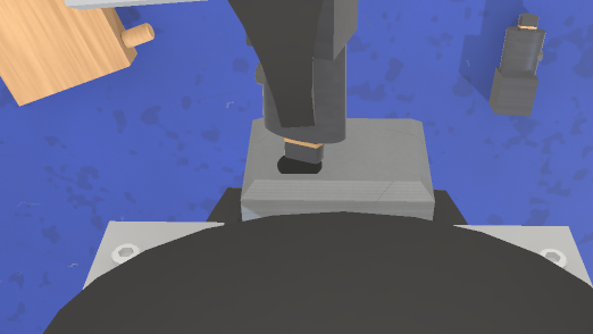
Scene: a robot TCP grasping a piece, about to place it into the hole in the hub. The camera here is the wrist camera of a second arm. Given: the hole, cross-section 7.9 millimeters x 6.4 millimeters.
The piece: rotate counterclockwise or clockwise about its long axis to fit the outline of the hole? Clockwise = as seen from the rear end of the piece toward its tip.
counterclockwise
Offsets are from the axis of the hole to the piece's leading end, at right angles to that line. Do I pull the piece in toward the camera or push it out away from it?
Push it out away from the camera, 1.0 mm.
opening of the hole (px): x=299, y=164
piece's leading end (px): x=304, y=154
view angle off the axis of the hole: 51 degrees
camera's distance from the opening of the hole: 12.5 cm
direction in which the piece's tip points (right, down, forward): [-0.01, 0.80, 0.60]
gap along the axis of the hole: 3.0 mm
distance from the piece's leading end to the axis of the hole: 1.4 mm
